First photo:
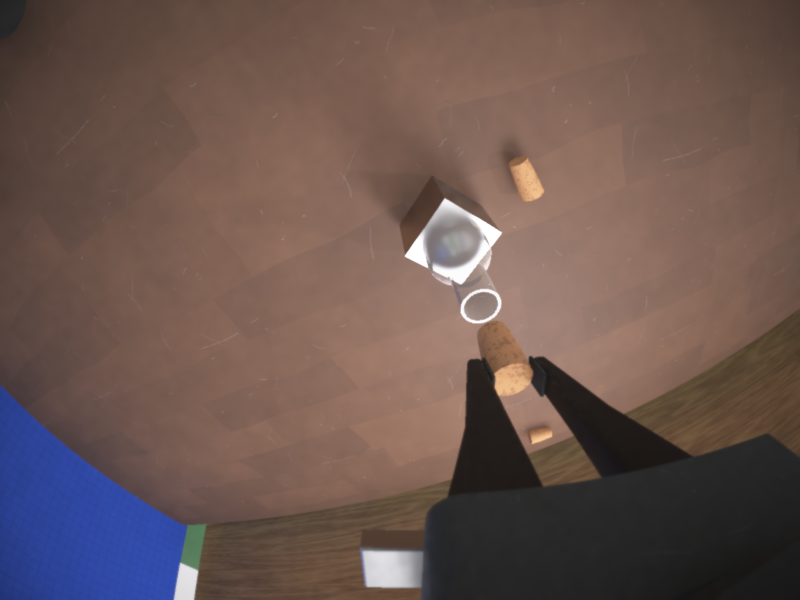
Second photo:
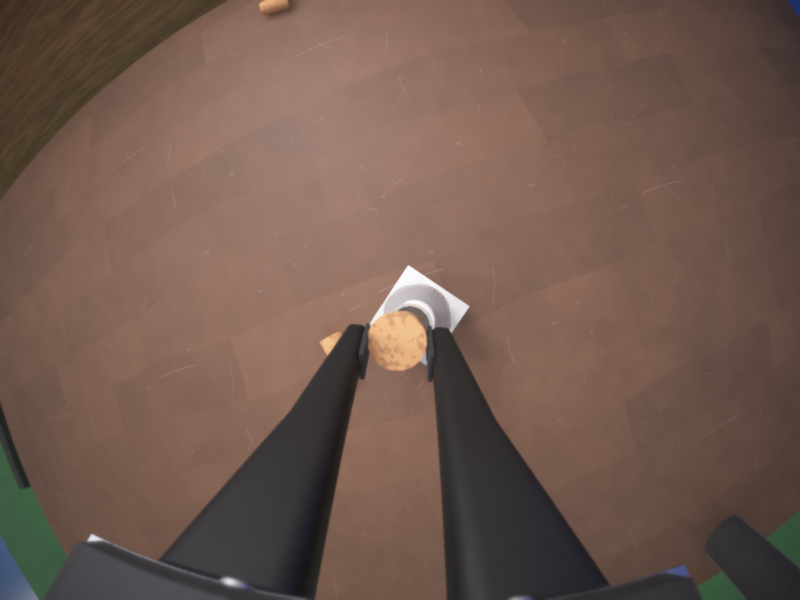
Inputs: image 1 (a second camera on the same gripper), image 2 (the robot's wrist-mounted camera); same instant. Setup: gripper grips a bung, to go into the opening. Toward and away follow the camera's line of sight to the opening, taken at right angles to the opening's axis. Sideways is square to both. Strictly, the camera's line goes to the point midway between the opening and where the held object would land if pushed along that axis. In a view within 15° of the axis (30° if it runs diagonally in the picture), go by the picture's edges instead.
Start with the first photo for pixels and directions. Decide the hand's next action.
It's lined up and straight, so guide it straight in.
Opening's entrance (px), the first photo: x=481, y=306
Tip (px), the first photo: x=492, y=333
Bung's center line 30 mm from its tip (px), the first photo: x=510, y=377
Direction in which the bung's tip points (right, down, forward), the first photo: [-0.08, -0.57, 0.81]
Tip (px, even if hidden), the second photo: x=405, y=331
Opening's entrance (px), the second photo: x=409, y=326
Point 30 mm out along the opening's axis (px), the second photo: x=403, y=333
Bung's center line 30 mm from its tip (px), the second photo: x=397, y=340
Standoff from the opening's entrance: 22 mm
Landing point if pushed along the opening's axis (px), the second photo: x=409, y=326
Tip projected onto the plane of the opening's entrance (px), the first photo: x=481, y=306
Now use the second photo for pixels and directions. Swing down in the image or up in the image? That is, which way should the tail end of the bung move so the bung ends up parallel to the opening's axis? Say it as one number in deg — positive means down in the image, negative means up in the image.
0
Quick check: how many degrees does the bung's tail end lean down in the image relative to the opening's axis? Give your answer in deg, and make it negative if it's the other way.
0
